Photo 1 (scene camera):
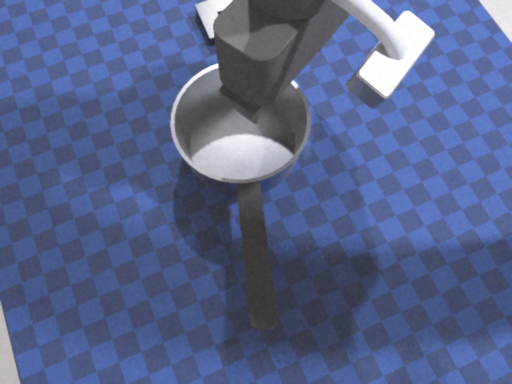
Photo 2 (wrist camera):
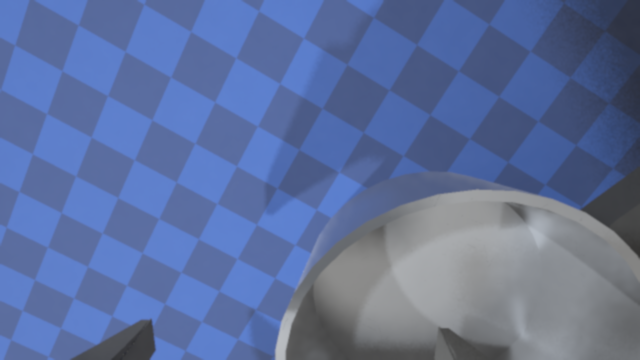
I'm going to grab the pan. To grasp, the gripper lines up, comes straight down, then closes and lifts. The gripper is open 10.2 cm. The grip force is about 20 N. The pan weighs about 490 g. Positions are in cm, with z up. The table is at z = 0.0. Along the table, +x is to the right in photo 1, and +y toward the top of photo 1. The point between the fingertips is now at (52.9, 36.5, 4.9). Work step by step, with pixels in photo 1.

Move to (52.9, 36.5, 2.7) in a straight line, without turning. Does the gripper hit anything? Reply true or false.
Path of the gripper's tip: (284, 82) to (283, 95)
Height above the table: 4.9 cm to 2.7 cm
Nothing is in the way.
Answer: false
